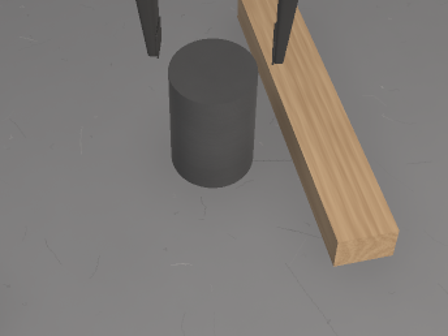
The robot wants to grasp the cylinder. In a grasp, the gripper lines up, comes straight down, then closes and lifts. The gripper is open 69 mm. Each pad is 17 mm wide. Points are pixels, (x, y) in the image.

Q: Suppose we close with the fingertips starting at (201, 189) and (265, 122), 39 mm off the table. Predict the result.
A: A finger hits the cylinder on the way in.
